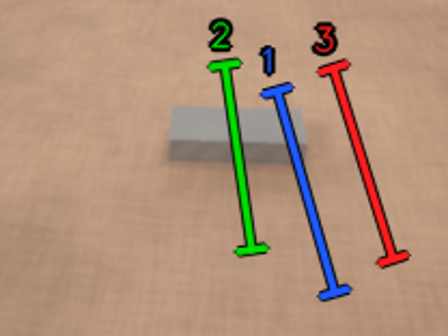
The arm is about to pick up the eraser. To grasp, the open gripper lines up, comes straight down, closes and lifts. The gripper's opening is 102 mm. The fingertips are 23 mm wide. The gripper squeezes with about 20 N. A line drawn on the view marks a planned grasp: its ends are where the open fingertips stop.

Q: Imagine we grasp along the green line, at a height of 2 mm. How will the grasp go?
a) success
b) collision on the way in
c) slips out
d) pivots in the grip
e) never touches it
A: a
